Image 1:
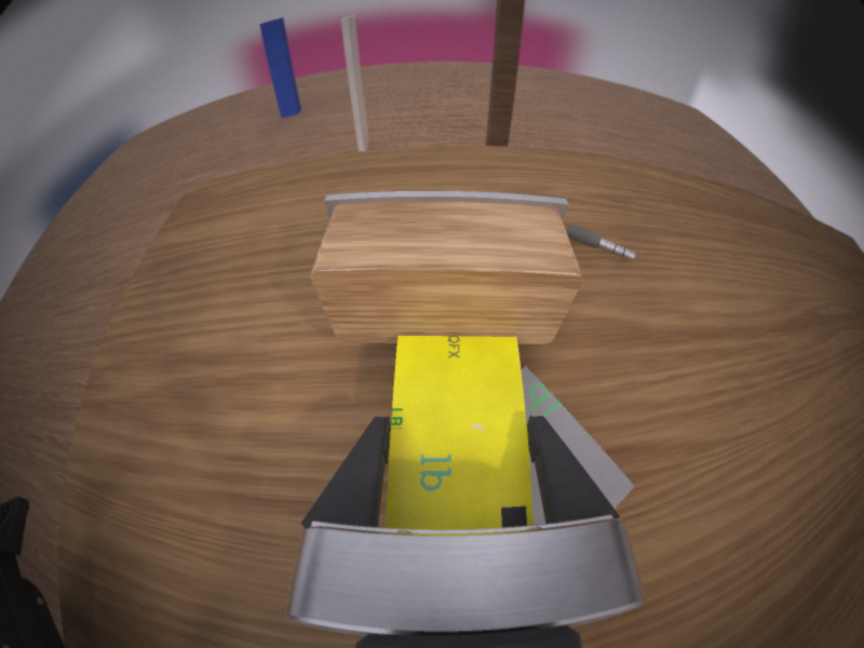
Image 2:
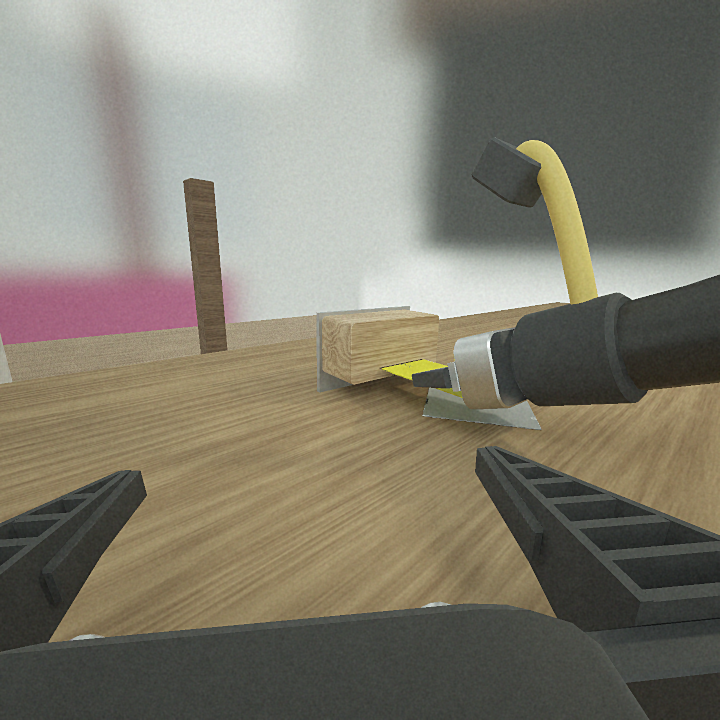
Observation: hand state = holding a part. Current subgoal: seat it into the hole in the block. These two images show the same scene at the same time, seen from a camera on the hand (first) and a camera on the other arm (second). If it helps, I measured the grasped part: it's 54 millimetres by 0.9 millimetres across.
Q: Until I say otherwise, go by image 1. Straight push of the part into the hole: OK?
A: Yes. It's lined up and straight, so guide it straight in.
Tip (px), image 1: (457, 336)
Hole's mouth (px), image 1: (457, 332)
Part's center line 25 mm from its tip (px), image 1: (459, 387)
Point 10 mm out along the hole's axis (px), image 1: (458, 351)
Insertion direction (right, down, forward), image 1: [0.01, -0.85, 0.53]
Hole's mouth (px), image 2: (402, 363)
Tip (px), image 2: (403, 364)
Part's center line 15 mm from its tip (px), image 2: (415, 368)
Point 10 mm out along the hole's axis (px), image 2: (410, 366)
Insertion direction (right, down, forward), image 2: [-0.63, -0.23, 0.74]
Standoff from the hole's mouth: 2 mm
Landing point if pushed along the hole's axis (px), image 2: (402, 363)
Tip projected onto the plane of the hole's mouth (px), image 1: (457, 332)
